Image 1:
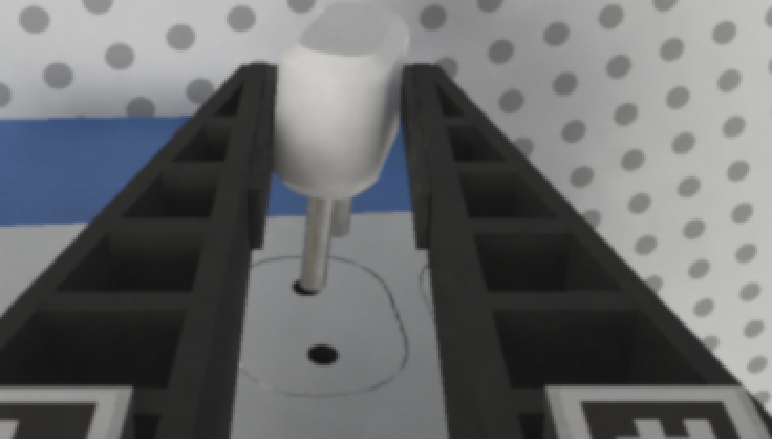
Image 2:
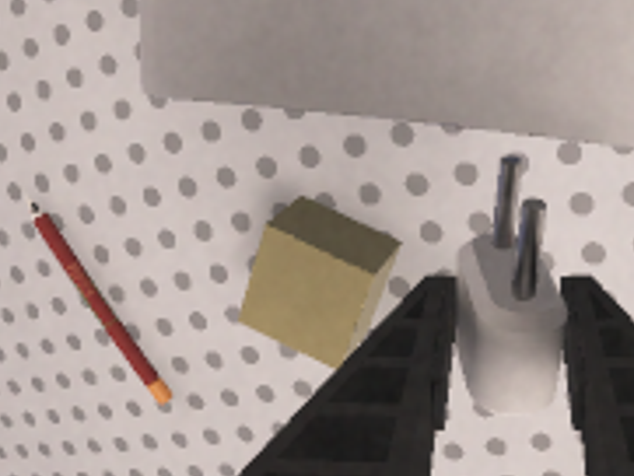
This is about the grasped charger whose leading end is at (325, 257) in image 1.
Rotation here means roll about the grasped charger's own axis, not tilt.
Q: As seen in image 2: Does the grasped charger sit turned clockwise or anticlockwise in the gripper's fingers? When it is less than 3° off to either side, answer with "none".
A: Anticlockwise

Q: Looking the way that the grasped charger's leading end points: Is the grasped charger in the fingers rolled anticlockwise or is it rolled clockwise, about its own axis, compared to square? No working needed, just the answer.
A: Clockwise
